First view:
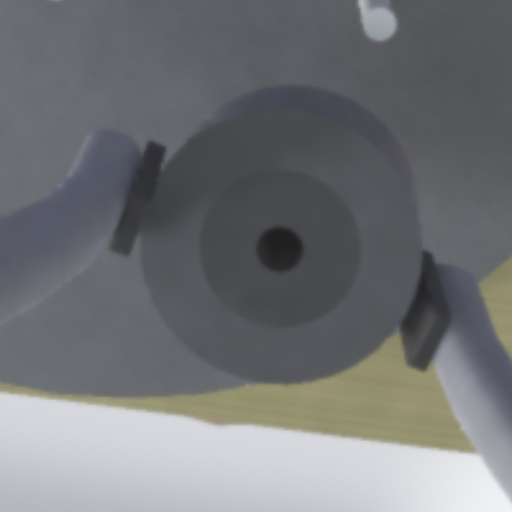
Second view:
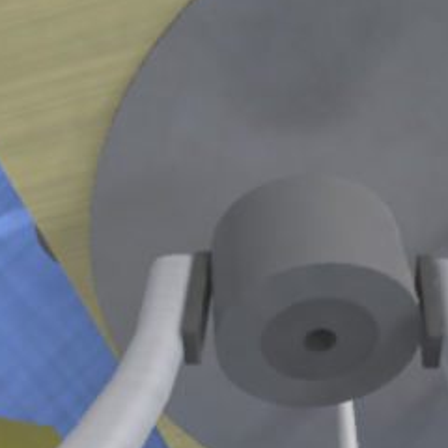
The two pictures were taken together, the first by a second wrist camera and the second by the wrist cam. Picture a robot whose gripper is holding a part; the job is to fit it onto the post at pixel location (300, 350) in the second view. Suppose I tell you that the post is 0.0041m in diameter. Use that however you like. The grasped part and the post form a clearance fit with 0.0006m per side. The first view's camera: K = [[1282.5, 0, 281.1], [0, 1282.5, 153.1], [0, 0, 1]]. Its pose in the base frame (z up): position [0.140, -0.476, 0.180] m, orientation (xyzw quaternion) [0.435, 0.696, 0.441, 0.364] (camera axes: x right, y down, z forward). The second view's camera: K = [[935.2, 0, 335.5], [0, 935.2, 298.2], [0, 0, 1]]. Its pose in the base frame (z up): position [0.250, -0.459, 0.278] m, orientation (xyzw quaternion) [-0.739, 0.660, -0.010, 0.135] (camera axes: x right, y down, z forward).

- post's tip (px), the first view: x=379, y=24
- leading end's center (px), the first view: x=293, y=207
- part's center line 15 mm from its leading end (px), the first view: x=284, y=234
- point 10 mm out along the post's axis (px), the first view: x=382, y=36
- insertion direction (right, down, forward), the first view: [0.04, -0.24, 0.97]
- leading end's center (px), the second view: x=304, y=247
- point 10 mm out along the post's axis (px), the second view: x=302, y=389
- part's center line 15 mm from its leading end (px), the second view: x=314, y=309
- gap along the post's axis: 1 mm
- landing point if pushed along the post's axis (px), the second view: x=304, y=242
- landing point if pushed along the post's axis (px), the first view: x=294, y=204

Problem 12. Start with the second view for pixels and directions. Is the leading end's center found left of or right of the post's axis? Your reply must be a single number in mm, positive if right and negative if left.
2

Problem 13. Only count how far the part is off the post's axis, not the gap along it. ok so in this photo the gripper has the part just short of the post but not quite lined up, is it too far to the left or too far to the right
too far to the right

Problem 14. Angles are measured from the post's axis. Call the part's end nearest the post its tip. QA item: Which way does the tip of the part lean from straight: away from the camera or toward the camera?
The tip leans 3° toward the camera.

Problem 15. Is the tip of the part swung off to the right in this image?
No.

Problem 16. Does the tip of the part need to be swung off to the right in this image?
Yes.

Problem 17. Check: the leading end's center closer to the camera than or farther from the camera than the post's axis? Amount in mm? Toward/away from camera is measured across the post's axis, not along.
26 mm closer

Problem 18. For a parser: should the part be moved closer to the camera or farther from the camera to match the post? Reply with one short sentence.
It should be moved farther from the camera.

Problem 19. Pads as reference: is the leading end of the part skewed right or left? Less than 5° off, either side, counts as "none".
left

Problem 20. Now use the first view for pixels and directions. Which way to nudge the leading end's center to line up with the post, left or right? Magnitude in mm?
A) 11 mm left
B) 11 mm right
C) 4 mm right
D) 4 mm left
B

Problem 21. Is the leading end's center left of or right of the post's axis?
left
